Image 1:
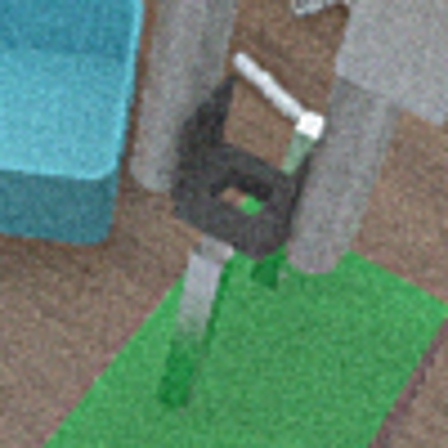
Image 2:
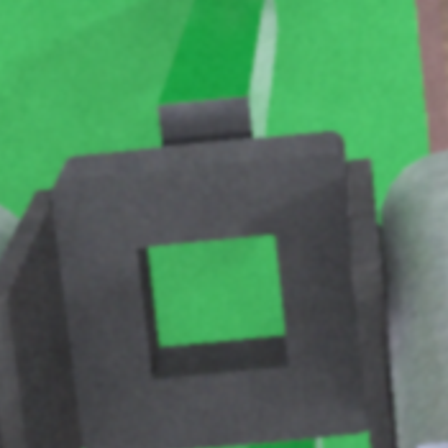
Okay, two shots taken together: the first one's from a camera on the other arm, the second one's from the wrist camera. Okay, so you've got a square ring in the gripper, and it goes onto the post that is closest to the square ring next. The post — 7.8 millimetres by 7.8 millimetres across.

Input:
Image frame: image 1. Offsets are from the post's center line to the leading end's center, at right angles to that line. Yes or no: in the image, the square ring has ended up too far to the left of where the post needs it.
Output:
No
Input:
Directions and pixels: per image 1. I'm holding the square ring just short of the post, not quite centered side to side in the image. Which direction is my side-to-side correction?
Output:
Leftward.
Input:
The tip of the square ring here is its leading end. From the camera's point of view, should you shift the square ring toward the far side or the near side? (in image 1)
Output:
The near side
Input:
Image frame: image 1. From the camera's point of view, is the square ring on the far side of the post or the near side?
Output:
The far side
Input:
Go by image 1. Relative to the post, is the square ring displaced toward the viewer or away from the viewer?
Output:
Away from the viewer
